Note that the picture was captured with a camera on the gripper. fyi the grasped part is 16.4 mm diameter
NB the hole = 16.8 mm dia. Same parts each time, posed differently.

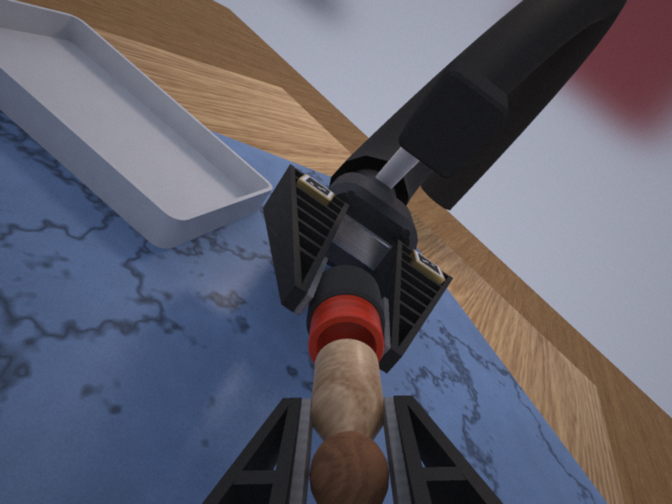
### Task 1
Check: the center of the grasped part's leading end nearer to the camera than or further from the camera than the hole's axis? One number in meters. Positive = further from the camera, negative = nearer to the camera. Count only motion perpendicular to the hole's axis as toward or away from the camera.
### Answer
0.0000
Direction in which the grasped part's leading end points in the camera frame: [0.00, -0.38, 0.93]

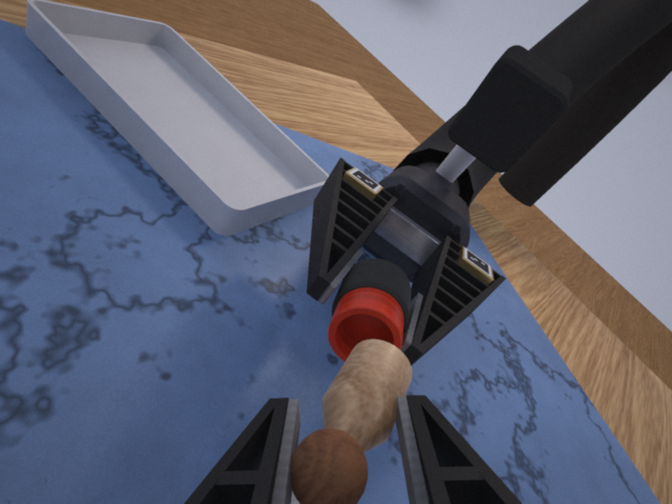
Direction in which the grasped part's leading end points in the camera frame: [0.39, -0.38, 0.84]

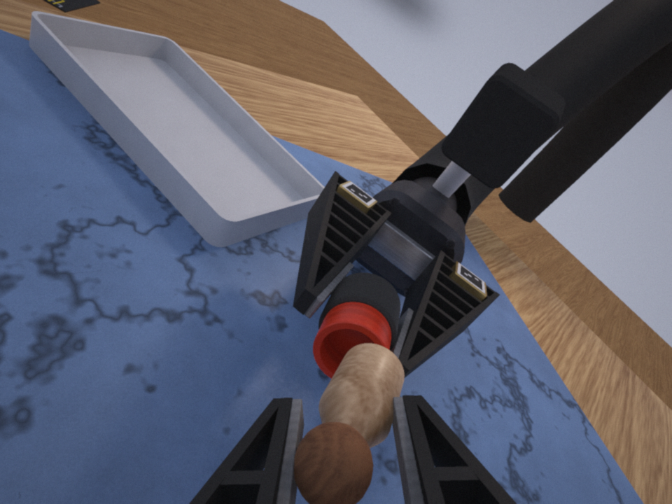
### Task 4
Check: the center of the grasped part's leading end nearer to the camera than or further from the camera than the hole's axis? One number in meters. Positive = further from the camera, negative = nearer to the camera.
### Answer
-0.0017
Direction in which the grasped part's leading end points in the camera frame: [0.30, -0.27, 0.91]

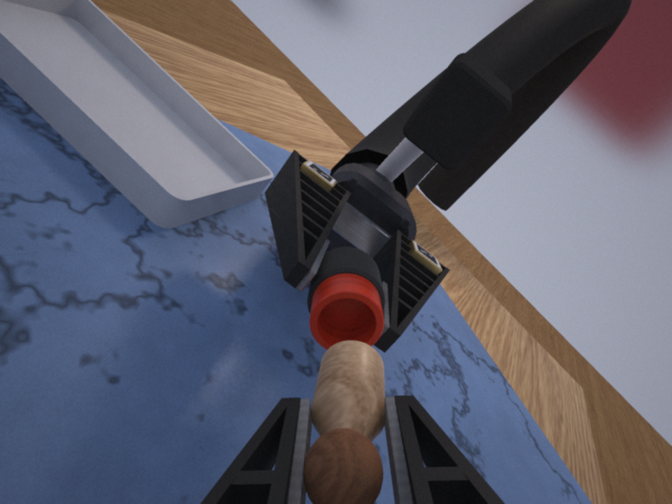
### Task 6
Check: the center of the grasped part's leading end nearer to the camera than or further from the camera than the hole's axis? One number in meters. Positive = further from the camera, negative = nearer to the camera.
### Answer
+0.0056
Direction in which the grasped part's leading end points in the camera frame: [0.08, -0.34, 0.94]

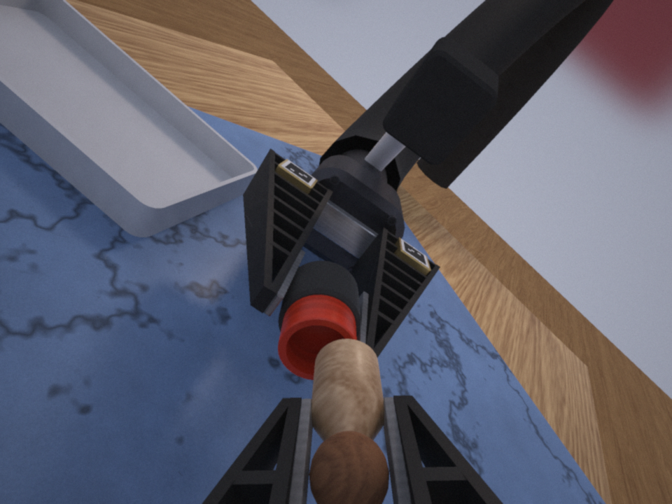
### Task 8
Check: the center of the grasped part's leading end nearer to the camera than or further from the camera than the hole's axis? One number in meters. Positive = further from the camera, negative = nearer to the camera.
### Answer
+0.0014
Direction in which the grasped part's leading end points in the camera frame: [0.00, -0.38, 0.93]

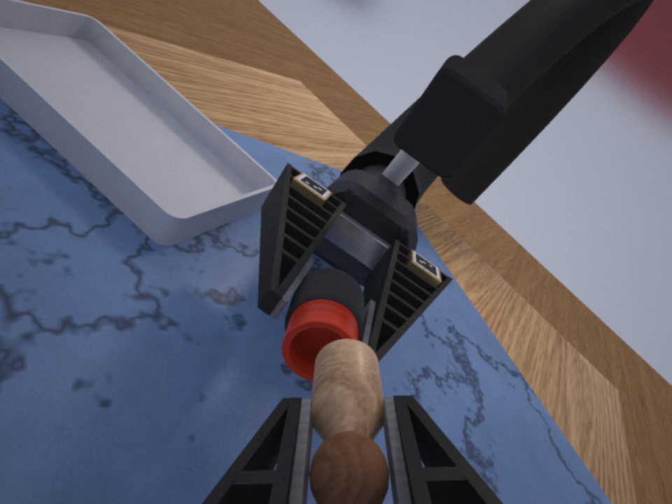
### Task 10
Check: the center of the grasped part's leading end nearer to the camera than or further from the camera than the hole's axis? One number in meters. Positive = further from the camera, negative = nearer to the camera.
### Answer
-0.0024
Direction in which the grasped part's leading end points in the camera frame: [0.00, -0.38, 0.93]

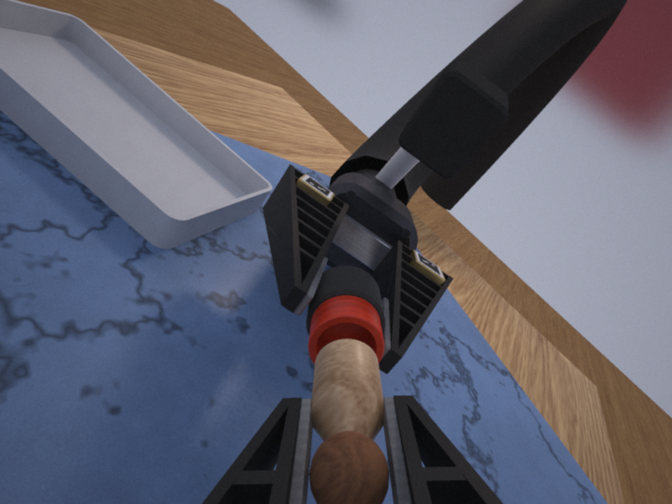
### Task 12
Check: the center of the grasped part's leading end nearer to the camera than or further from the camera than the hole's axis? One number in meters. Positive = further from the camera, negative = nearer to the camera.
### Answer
0.0000
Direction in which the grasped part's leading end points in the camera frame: [0.00, -0.38, 0.93]

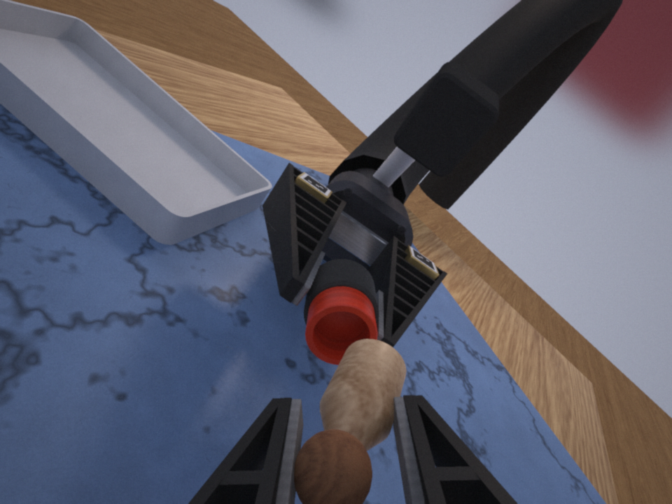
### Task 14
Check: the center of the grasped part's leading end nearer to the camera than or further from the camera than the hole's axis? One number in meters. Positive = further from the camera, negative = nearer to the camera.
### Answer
-0.0003
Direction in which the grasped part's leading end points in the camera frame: [0.32, -0.39, 0.87]
